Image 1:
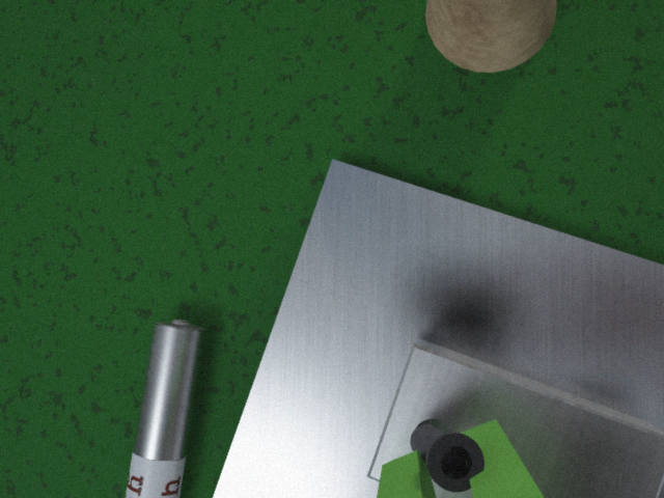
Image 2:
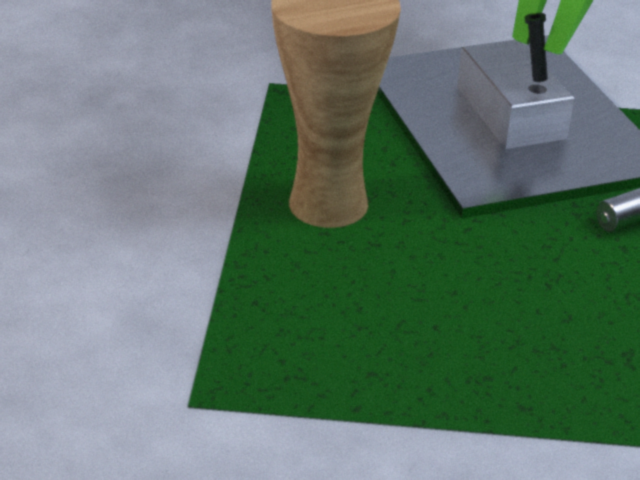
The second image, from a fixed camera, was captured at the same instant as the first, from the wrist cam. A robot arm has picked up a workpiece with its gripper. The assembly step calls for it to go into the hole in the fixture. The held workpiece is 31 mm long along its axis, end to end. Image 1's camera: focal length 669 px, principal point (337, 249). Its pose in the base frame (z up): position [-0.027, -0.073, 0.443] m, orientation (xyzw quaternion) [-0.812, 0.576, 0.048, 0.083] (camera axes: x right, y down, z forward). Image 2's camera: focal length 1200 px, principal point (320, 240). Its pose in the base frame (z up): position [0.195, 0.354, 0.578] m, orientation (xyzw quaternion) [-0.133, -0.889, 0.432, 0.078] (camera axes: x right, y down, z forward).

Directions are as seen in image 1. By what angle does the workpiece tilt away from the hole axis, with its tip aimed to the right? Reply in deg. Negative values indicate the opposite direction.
-12
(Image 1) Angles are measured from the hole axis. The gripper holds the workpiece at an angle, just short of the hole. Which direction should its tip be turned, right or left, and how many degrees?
Right, 12 degrees
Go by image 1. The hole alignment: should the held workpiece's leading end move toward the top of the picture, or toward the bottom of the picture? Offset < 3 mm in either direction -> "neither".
neither
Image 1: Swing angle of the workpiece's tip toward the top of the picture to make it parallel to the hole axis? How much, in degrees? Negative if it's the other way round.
5
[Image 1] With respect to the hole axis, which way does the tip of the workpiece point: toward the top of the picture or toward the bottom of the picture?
Down
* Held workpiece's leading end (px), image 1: (426, 441)
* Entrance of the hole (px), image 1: (432, 438)
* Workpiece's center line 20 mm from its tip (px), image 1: (443, 453)
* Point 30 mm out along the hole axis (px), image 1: (427, 471)
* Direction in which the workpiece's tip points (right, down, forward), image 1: [-0.03, 0.17, 0.99]
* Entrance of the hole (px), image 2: (537, 89)
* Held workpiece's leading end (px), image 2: (540, 78)
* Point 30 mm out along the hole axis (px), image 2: (546, 31)
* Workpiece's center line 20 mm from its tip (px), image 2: (537, 39)
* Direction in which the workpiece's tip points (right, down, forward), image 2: [0.17, 0.84, 0.52]
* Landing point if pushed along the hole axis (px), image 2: (538, 90)
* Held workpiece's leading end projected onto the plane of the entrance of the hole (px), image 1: (427, 436)
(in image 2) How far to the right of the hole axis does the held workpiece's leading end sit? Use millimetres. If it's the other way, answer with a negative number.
0.5
